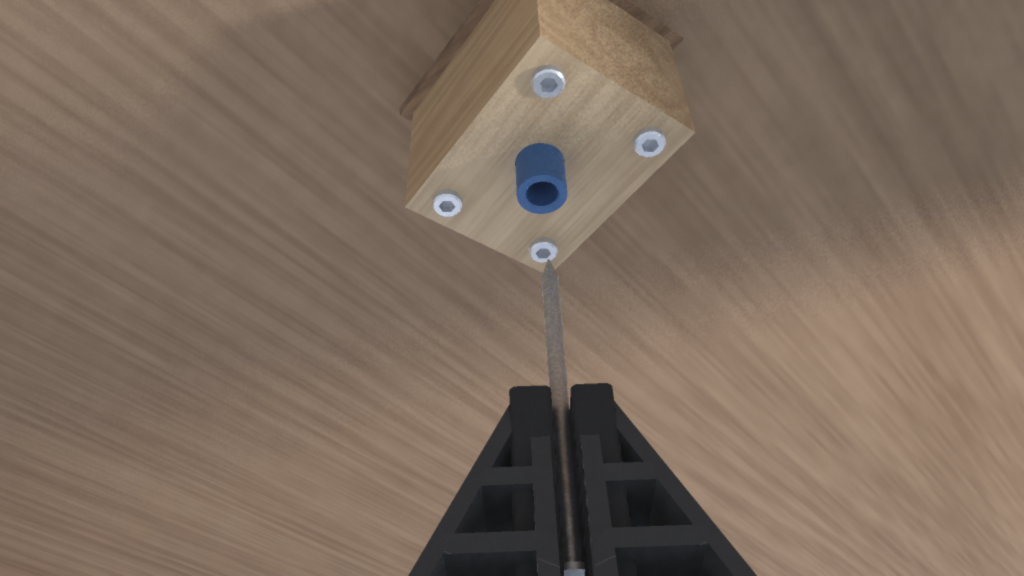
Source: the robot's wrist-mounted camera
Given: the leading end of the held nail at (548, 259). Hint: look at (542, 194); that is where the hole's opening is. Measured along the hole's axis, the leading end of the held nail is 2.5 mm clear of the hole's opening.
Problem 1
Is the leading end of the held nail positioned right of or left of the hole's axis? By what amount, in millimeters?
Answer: Right, 0.2 mm
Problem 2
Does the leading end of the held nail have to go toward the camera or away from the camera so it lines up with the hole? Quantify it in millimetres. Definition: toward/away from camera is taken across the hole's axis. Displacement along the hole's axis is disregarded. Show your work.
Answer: Tip at (548, 259), hole at (542, 194)
Gap along the axis ≈ 2.5 mm
Pushed straight in, it lands at (547, 249)
Its miss has a component of 55.0 px away from the camera
Scale that way ≈ 4.34 px/mm
Offset = 55.0 / 4.34 = 12.7 mm
Answer: Toward, 12.7 mm
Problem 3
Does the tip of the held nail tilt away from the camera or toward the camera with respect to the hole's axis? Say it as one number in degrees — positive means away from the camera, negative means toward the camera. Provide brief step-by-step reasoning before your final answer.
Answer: Tip at (548, 259)
50 mm back along its center line: (569, 530)
If it were straight, that would be at (569, 523)
The difference has a component of 7.8 px away from the camera
At about 3.58 px/mm, that's 7.8 / 3.58 = 2.2 mm
Its back end leans asin(2.2 / 50) = 3° that way, so its tip points toward the camera
Answer: -3
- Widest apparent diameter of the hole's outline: 32 px
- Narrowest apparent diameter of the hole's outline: 24 px
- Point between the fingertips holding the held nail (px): (560, 411)
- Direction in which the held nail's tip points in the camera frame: [-0.03, -0.76, 0.65]
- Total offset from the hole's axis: 12.7 mm
